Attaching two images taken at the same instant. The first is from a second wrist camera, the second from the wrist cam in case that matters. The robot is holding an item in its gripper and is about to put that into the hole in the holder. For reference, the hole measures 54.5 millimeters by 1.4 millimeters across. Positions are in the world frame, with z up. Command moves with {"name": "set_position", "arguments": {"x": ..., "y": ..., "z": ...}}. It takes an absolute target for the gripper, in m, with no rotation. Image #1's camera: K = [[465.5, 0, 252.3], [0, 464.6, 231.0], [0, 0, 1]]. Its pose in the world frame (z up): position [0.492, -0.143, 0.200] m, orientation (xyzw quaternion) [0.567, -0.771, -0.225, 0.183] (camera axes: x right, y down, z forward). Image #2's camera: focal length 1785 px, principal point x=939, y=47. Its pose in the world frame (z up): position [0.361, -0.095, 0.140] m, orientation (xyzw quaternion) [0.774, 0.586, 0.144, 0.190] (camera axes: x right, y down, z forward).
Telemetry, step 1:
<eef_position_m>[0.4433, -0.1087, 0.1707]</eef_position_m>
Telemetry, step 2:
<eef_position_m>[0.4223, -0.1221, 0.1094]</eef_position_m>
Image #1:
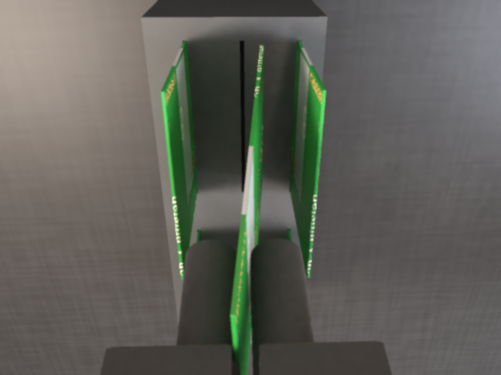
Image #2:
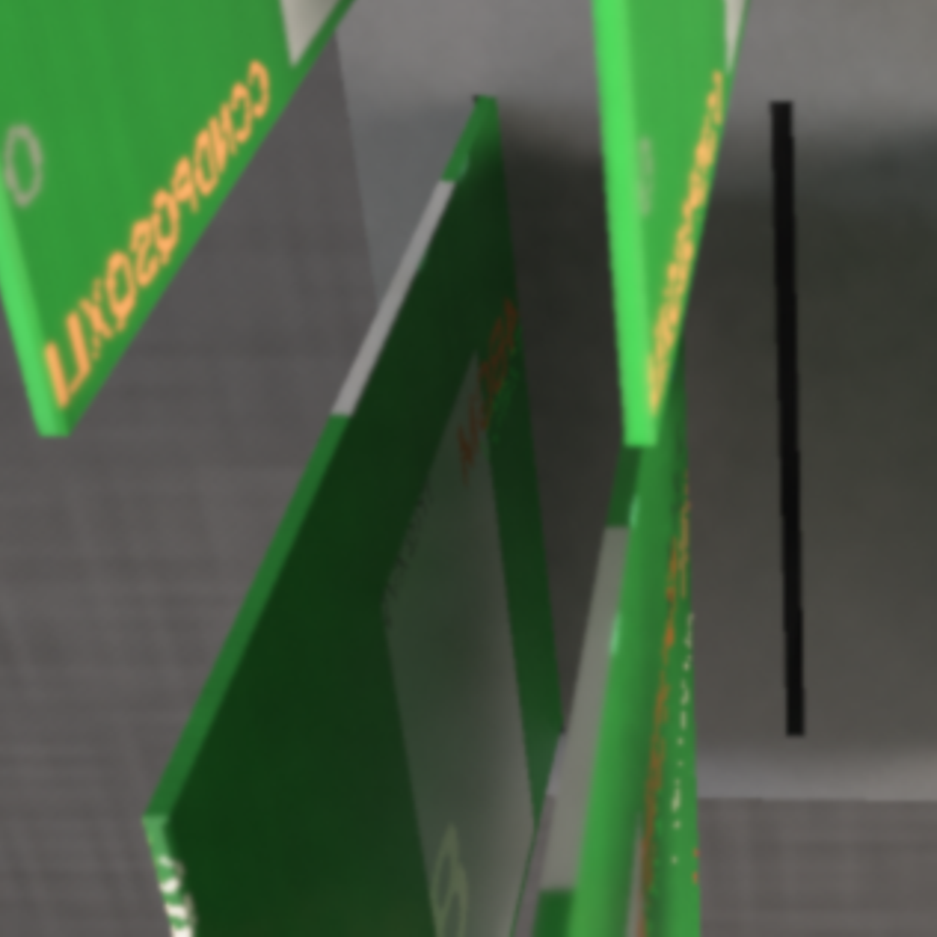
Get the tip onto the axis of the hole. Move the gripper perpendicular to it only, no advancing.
{"name": "set_position", "arguments": {"x": 0.4204, "y": -0.1153, "z": 0.1094}}
